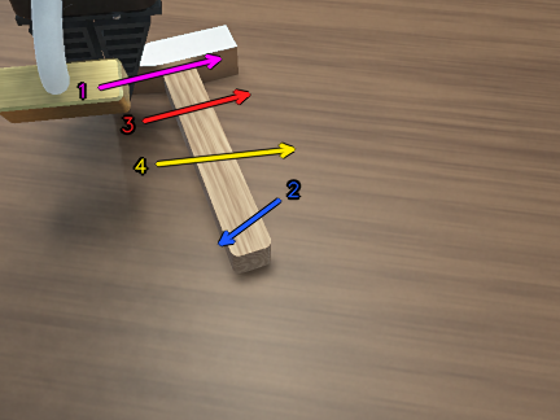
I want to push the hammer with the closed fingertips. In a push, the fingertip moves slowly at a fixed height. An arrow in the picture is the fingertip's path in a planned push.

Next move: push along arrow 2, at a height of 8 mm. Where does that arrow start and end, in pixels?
From [278, 200] to [221, 243]

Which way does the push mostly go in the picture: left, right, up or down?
left

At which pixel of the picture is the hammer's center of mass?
[182, 70]

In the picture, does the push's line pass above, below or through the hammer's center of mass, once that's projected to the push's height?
Below it

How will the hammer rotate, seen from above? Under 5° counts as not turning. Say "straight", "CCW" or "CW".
CW
